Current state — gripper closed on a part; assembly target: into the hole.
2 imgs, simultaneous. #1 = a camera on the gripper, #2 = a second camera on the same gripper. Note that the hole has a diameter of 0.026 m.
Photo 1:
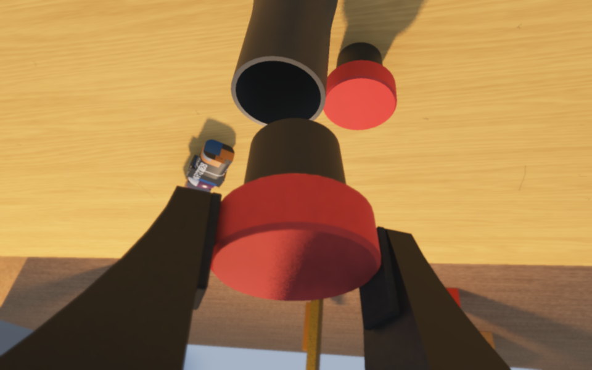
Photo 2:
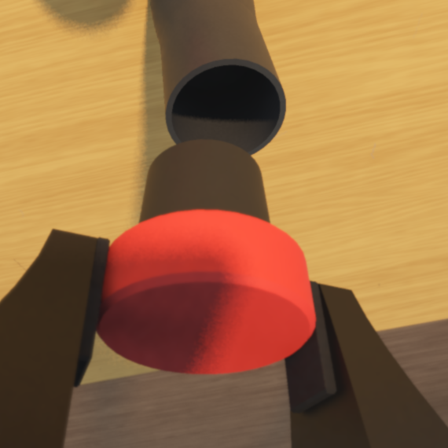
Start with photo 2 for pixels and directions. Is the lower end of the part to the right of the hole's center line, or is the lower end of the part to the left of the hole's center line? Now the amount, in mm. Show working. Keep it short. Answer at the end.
Leading end at (204, 183), hole at (226, 115)
Gap along the axis ≈ 21.8 mm
Pushed straight in, it lands at (195, 121)
Its miss has a component of 31.1 px to the left
Scale that way ≈ 4.21 px/mm
Offset = 31.1 / 4.21 = 7.4 mm
=> 7.4 mm left
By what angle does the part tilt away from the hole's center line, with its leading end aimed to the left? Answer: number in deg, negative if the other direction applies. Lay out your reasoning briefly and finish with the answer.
Leading end at (204, 183)
30 mm back along its center line: (204, 313)
If it were straight, that would be at (222, 306)
The difference has a component of 19.4 px to the left
At about 6.03 px/mm, that's 19.4 / 6.03 = 3.2 mm
Its tail end leans asin(3.2 / 30) = 6° that way, so its leading end points to the right
=> -6
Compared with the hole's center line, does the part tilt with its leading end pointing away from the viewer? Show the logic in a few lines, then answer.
If it were straight, the part would be seen about 43° from end-on
It's seen about 46° from end-on
Its tail end leans 46 - 43 = 3° away from the viewer, so its leading end points toward the viewer
=> no
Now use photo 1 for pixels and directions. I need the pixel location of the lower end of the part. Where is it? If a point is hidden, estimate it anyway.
(295, 152)
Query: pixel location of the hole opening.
(278, 96)
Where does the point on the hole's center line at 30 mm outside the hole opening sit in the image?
(263, 177)
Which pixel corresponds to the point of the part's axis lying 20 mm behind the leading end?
(294, 215)
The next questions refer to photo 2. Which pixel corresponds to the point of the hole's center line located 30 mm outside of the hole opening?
(246, 204)
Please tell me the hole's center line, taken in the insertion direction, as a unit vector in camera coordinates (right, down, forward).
[-0.10, -0.74, 0.67]
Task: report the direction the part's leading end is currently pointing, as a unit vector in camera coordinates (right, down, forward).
[0.00, -0.79, 0.62]
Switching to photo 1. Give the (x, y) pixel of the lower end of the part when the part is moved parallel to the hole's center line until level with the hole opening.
(302, 95)
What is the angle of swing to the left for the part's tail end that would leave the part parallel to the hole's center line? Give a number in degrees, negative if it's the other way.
5
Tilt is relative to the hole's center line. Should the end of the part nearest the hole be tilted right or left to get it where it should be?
right
